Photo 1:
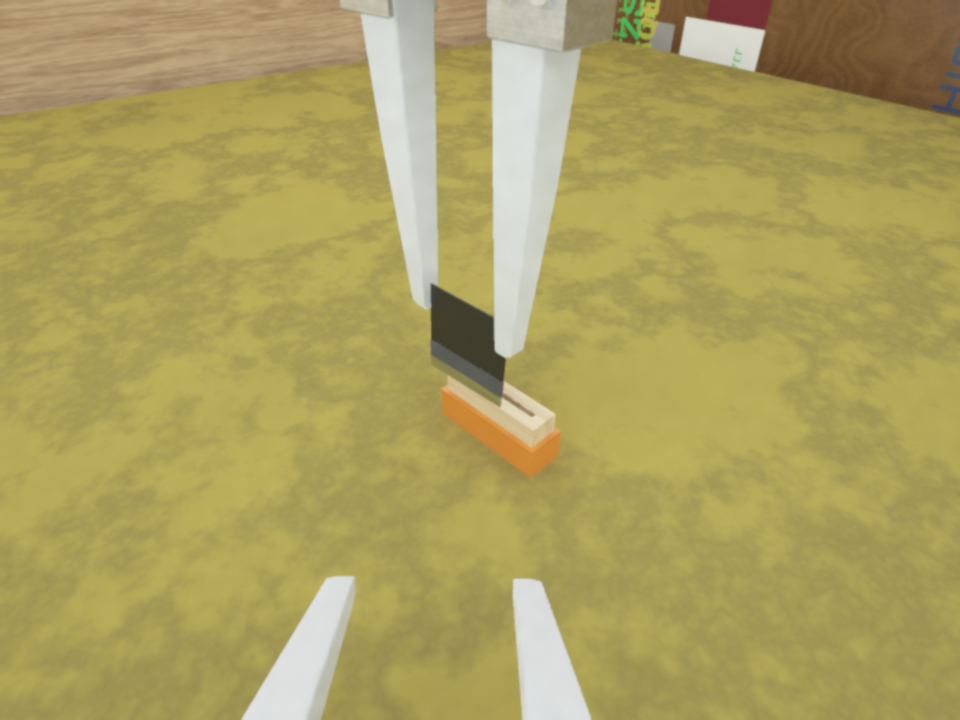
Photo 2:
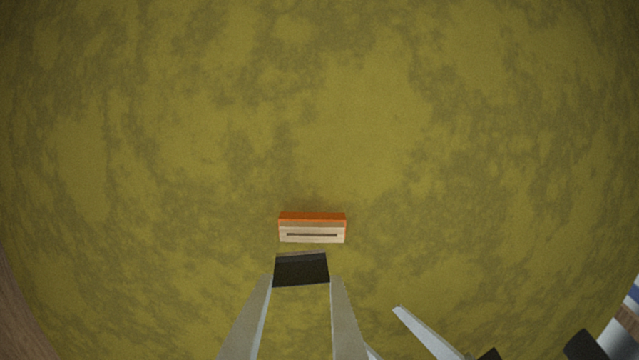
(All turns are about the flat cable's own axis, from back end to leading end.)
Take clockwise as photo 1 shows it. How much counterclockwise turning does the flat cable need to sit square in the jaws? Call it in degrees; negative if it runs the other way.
-5.6

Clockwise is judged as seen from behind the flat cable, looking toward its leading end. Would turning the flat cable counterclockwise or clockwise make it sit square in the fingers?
Clockwise

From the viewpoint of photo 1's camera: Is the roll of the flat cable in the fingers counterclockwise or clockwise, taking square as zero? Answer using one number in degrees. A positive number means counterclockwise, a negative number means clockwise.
+5.6

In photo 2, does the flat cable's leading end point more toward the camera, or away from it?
Away
